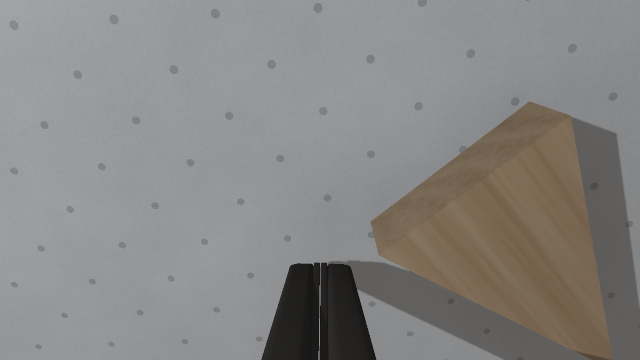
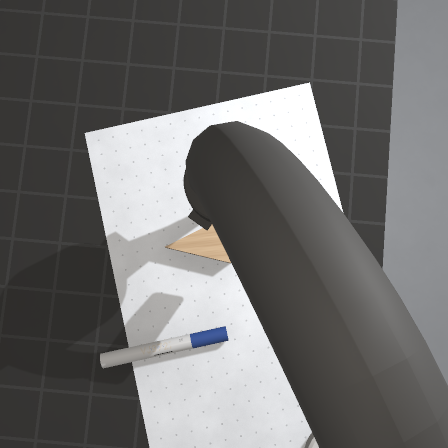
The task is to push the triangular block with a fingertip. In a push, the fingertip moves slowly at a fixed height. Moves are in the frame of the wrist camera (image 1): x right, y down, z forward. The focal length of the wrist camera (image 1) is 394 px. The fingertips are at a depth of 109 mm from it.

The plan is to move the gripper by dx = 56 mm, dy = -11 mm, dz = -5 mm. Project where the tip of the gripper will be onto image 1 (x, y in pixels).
(533, 234)

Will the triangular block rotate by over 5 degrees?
Yes
